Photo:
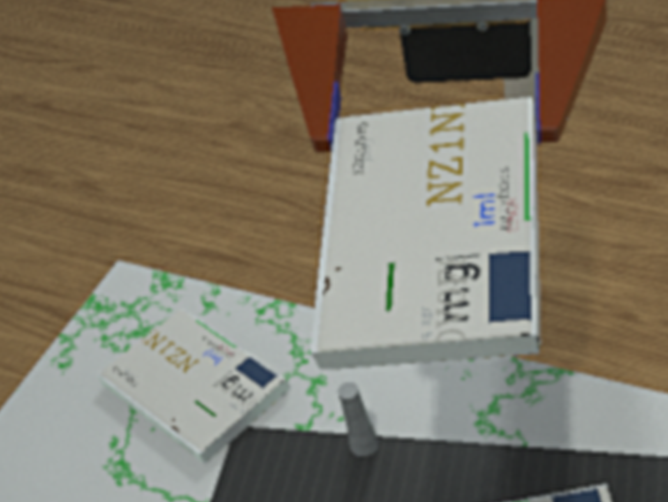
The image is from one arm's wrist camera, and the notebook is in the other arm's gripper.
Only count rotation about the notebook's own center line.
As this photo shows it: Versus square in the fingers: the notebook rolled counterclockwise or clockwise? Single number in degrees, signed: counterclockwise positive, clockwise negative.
5
